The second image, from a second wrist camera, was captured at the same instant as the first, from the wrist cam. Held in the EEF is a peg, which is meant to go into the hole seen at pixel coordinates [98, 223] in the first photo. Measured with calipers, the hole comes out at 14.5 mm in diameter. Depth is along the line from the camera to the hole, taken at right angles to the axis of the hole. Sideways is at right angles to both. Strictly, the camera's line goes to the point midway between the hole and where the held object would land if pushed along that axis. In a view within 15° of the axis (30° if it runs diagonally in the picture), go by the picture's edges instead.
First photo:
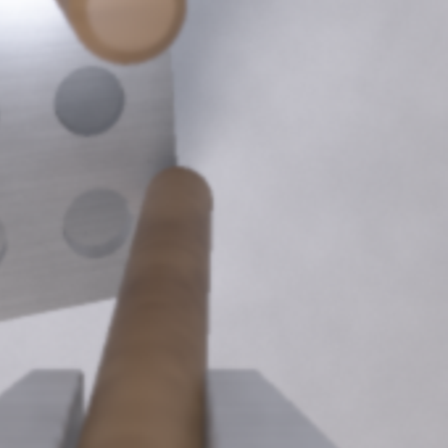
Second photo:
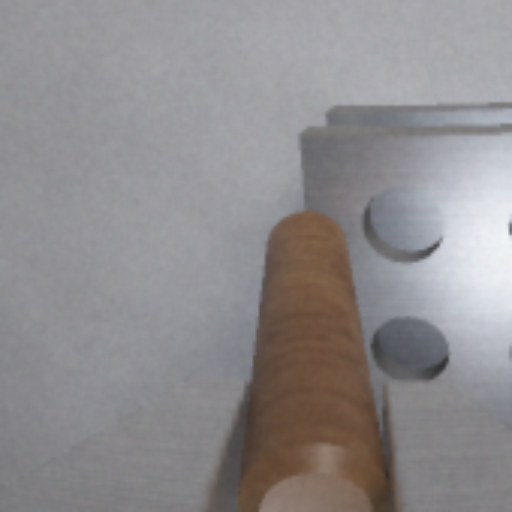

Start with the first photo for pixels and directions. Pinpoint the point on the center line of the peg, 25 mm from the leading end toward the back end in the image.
[169, 259]
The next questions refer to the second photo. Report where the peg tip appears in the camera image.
[307, 245]
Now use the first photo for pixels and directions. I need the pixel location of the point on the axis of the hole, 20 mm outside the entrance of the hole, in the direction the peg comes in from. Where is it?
[111, 270]
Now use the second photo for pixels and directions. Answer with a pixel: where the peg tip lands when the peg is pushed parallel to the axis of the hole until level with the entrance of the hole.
[309, 241]
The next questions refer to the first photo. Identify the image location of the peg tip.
[179, 195]
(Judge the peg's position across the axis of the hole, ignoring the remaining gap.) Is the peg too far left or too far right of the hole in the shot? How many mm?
Right, 17.3 mm
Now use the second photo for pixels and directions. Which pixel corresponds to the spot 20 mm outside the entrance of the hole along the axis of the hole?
[378, 271]
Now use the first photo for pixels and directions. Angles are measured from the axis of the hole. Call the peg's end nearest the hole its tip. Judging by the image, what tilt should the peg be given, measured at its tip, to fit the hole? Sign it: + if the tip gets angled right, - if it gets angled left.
-17.4°
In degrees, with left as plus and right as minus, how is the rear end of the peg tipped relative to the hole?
+17.4°
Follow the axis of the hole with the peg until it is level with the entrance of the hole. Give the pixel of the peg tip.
[177, 192]
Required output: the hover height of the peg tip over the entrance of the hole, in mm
1.7
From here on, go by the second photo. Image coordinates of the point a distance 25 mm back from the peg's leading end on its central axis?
[308, 300]
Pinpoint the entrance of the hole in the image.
[403, 225]
